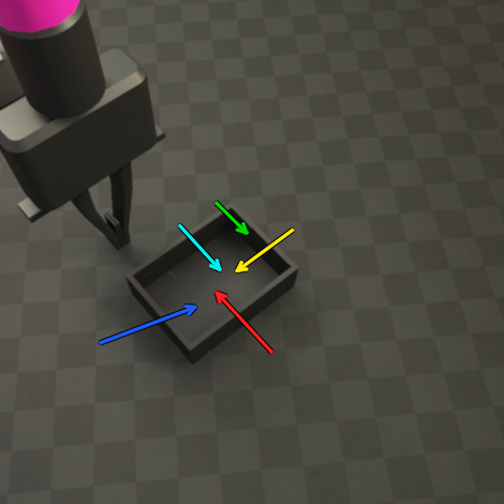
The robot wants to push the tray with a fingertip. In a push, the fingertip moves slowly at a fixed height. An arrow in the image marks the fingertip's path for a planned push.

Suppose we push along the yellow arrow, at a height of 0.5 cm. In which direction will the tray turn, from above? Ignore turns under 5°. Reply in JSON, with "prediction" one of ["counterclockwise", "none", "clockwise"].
{"prediction": "none"}
